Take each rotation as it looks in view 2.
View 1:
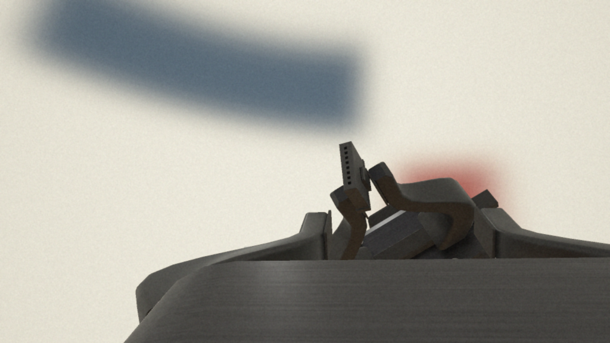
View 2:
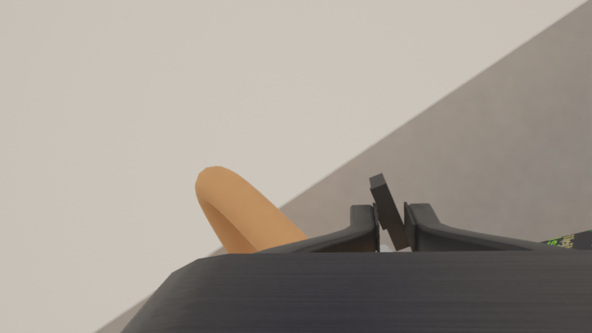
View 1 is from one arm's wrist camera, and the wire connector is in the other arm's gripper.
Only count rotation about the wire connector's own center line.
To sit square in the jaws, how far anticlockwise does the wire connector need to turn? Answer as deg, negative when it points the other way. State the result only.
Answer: -21

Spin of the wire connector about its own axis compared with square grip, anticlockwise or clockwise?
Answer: Anticlockwise
